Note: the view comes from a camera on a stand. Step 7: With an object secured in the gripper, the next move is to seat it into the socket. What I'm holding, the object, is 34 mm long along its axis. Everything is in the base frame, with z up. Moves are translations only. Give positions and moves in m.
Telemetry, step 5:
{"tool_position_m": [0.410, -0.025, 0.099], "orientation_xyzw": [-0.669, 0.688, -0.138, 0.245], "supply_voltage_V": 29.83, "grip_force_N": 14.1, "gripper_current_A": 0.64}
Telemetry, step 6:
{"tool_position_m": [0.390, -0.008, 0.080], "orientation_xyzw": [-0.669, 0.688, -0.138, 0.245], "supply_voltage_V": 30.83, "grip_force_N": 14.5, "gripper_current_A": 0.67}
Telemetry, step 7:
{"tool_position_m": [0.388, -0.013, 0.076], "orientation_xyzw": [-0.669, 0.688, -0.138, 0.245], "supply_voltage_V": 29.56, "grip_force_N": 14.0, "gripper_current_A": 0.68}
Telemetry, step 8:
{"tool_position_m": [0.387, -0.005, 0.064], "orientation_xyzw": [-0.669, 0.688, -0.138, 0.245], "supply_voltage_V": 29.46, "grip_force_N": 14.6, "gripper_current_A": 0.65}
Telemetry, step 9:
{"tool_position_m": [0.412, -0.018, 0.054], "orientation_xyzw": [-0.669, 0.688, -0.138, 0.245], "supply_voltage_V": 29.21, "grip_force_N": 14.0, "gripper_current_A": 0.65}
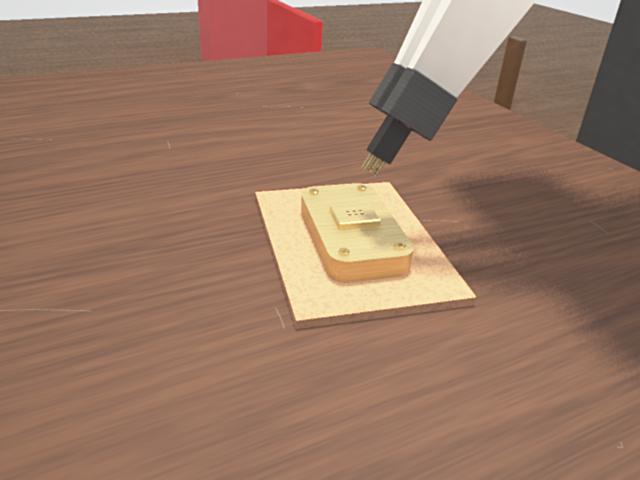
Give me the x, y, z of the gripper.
[0.412, -0.018, 0.054]
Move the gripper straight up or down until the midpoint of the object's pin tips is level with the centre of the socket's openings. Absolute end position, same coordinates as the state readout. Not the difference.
[0.412, -0.018, 0.034]
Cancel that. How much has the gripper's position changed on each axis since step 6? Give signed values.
[0.022, -0.010, -0.026]
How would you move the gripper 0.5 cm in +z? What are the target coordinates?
[0.412, -0.018, 0.059]
